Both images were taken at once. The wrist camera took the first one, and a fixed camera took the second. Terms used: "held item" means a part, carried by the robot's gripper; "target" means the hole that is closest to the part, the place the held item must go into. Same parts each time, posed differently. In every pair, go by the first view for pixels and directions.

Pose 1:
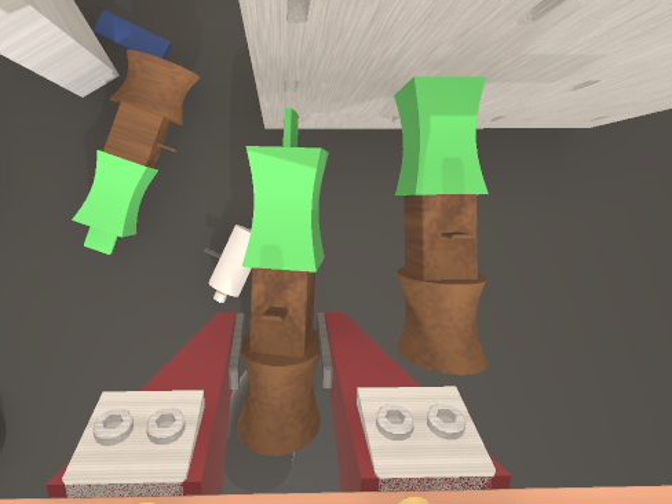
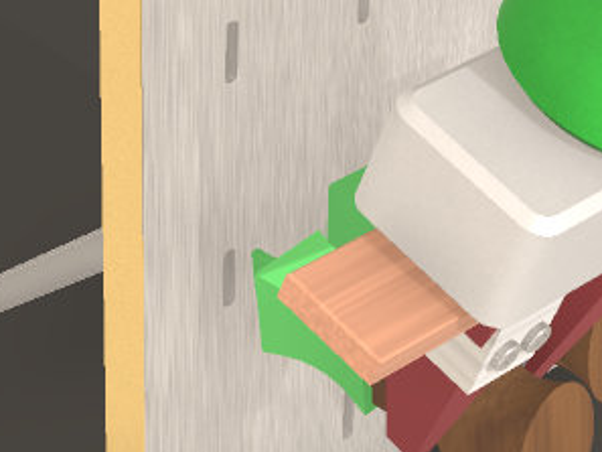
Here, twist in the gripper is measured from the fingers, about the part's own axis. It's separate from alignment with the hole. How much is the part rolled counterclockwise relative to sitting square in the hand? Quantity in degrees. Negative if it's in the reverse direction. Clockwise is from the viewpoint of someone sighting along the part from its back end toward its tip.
10.9
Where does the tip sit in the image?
[291, 111]

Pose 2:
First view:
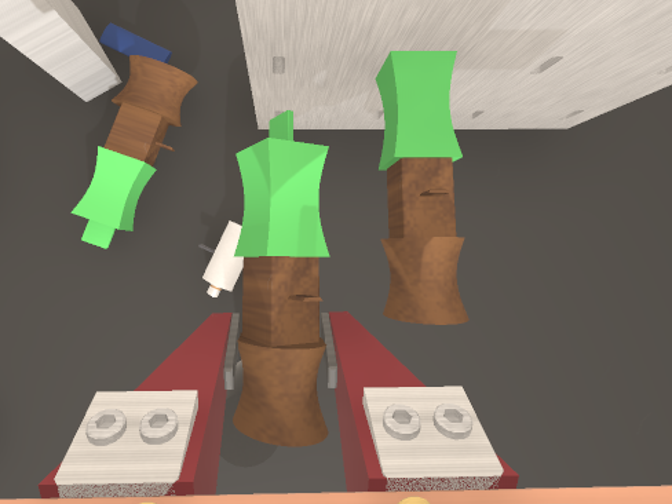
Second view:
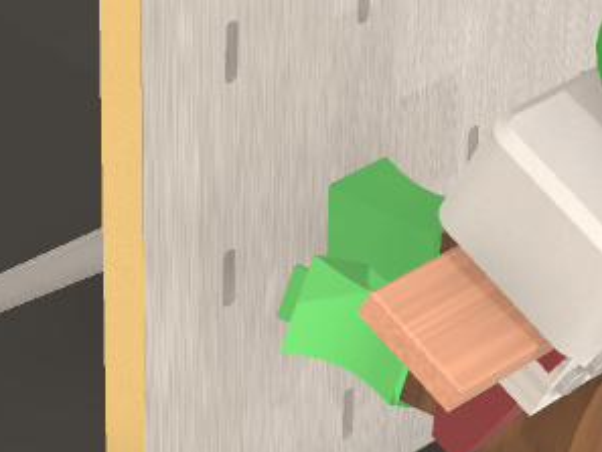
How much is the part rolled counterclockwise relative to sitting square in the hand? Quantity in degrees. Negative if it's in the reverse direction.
-28.0
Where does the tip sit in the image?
[281, 115]

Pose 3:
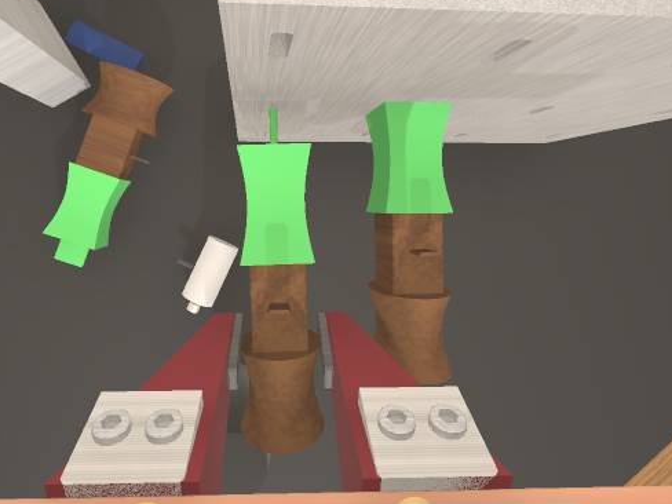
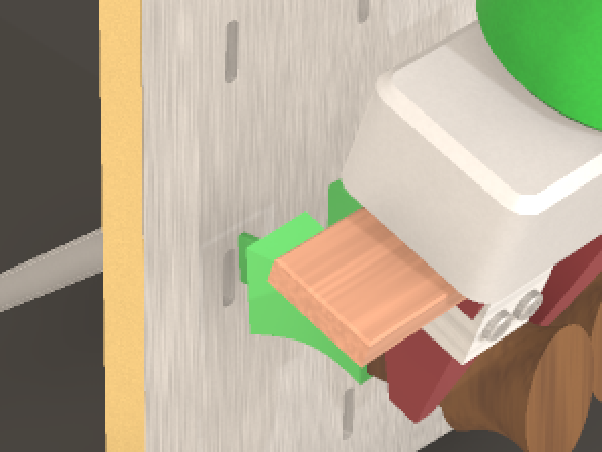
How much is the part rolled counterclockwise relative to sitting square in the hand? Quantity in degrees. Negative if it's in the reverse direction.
0.0
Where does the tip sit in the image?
[273, 112]
